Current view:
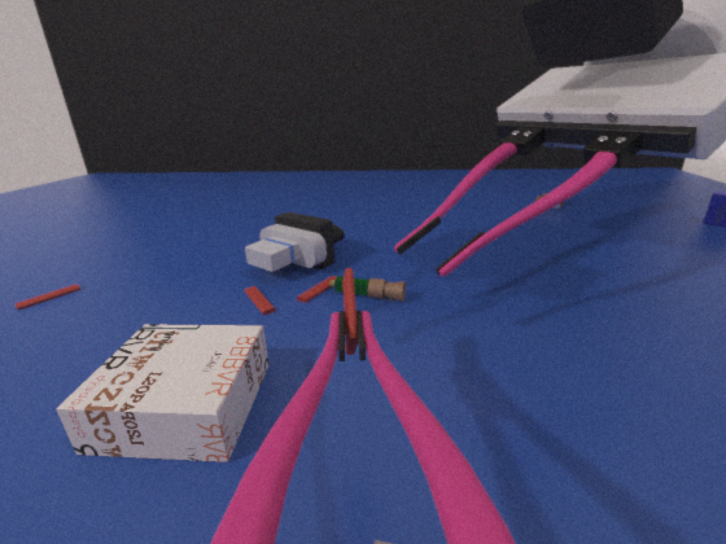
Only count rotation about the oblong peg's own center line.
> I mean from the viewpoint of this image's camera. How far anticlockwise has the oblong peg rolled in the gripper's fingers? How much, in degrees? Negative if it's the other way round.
-13
